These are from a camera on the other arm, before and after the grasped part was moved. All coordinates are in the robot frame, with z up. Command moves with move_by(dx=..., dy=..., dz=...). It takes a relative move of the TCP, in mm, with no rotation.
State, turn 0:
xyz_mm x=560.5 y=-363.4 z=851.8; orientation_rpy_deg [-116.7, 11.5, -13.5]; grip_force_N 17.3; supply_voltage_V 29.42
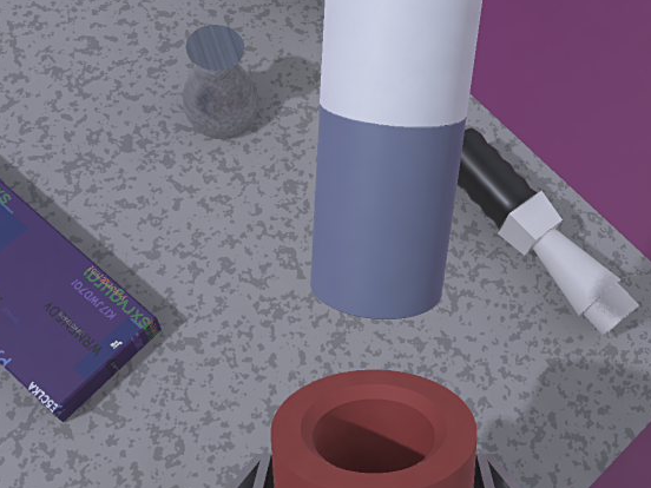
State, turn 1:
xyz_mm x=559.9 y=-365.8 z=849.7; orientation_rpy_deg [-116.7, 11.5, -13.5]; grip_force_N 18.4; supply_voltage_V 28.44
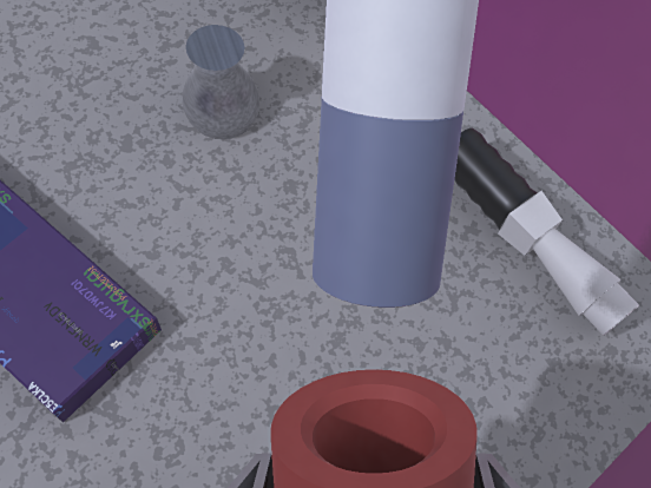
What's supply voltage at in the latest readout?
28.44 V
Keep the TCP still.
move_by(dx=0.0, dy=0.0, dz=0.0)
